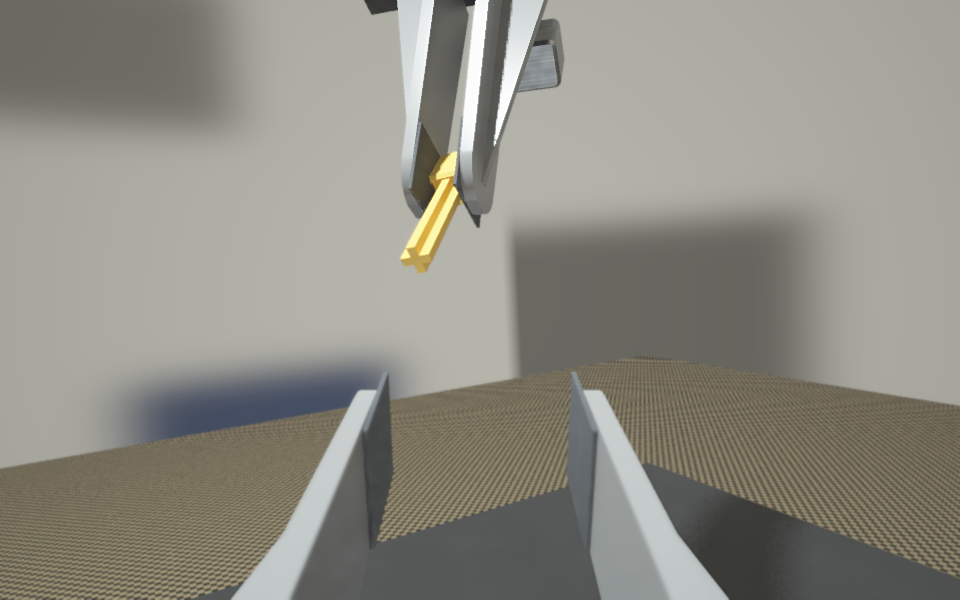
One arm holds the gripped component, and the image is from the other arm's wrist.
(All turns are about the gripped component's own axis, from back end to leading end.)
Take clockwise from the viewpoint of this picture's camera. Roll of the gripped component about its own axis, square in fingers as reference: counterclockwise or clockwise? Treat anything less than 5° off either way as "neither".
Counterclockwise

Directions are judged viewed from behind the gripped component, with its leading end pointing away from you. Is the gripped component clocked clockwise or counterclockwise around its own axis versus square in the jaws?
Clockwise

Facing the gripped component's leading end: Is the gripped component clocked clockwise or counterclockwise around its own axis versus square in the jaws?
Counterclockwise

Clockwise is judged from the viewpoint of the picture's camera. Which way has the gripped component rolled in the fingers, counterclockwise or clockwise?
Counterclockwise
